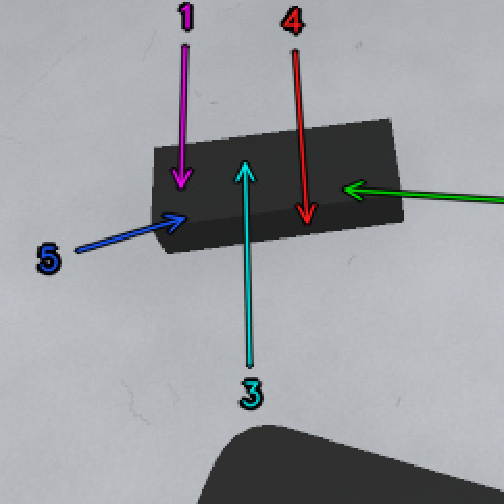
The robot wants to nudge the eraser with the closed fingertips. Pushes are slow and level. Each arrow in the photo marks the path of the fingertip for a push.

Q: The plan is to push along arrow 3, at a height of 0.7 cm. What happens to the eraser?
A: It slides, and turns clockwise by about 40° (seen from above).
